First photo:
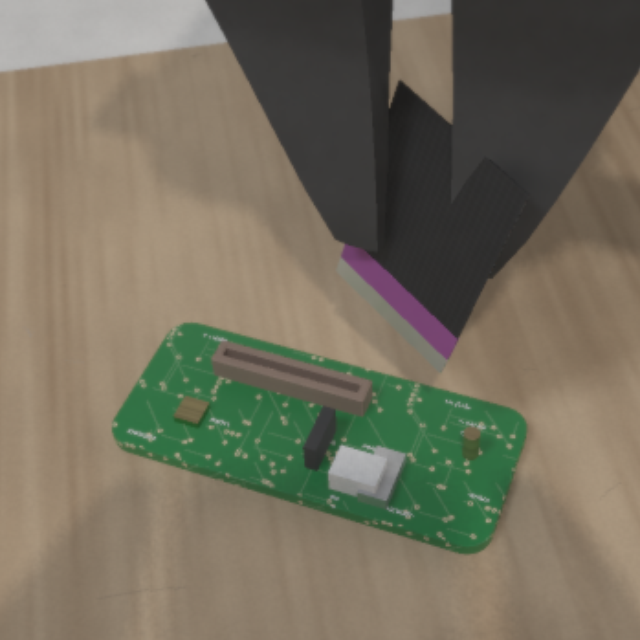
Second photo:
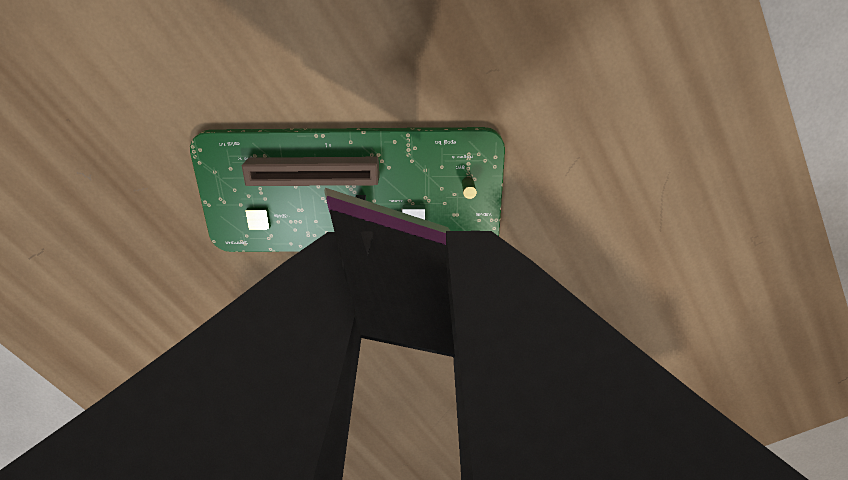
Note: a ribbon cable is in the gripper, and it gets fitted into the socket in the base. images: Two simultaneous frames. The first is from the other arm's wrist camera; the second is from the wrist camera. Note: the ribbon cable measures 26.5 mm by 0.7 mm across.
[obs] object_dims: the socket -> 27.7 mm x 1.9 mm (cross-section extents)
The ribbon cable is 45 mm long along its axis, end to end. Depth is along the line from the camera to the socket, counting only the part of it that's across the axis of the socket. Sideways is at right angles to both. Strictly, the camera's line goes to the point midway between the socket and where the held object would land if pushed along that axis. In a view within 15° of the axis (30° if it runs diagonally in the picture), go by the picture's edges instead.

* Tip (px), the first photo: [388, 320]
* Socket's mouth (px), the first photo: [290, 368]
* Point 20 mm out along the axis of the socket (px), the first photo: [283, 297]
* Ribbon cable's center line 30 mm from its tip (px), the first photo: [435, 204]
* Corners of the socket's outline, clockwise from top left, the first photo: [226, 347], [360, 383], [357, 391], [222, 354]
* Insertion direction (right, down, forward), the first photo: [0.02, 0.65, 0.76]
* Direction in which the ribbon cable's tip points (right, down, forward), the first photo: [-0.22, 0.57, 0.79]
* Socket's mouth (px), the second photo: [310, 175]
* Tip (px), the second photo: [389, 209]
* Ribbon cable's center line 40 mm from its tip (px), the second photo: [450, 334]
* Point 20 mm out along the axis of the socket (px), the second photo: [290, 212]
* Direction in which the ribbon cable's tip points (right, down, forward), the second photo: [-0.25, -0.44, 0.86]
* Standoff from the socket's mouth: 20.4 mm
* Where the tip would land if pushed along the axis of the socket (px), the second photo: [394, 172]
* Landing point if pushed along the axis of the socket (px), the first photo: [388, 393]
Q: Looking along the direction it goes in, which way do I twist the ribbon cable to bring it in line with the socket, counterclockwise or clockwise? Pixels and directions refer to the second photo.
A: Twist it 26° counterclockwise.
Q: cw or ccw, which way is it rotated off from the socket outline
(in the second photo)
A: cw
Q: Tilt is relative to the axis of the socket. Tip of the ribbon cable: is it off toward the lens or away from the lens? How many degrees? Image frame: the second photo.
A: Away from the lens, 6°
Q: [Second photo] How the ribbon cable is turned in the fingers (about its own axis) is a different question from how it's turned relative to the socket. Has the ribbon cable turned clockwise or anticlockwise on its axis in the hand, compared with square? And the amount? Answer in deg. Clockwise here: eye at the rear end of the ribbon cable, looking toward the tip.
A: Clockwise, 25 degrees
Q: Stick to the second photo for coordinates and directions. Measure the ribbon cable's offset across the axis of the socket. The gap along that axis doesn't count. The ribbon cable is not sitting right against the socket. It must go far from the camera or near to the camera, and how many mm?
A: Far from the camera, by 7.7 mm.
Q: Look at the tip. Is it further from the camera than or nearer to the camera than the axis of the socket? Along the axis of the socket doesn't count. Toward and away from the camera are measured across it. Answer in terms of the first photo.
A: Nearer
